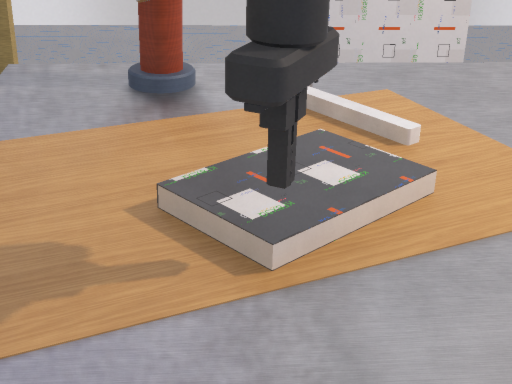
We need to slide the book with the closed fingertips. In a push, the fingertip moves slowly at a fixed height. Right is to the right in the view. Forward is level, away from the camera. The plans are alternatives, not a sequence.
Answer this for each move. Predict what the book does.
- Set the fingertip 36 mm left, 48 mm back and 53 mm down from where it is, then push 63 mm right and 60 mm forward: It slides, and turns counterclockwise by about 15° (seen from above).
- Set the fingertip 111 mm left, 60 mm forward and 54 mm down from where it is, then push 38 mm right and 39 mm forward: It slides, and turns clockwise by about 10° (seen from above).
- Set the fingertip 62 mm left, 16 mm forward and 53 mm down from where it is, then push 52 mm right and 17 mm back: It slides, and turns counterclockwise by about 15° (seen from above).
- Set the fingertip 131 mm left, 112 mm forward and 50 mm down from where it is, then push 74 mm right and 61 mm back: It slides, and turns counterclockwise by about 20° (seen from above).
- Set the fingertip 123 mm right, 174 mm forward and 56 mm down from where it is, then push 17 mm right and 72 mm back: It slides, and turns clockwise by about 15° (seen from above).
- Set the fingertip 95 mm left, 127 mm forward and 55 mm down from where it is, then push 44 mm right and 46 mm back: It slides, and turns counterclockwise by about 15° (seen from above).
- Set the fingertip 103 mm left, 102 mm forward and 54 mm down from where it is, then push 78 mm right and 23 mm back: It slides, and turns counterclockwise by about 25° (seen from above).
